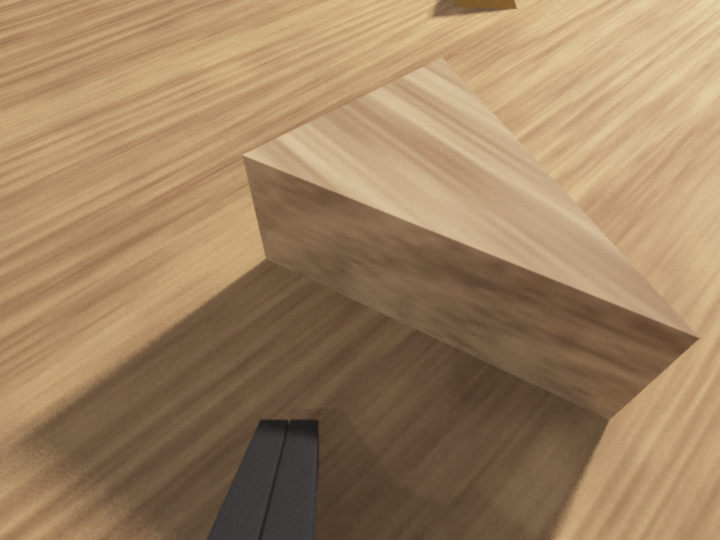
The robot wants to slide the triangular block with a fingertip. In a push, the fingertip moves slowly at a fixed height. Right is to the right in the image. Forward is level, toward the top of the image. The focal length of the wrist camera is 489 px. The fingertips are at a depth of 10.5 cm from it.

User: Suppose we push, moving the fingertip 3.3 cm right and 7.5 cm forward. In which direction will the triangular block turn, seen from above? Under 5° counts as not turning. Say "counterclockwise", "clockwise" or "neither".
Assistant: clockwise
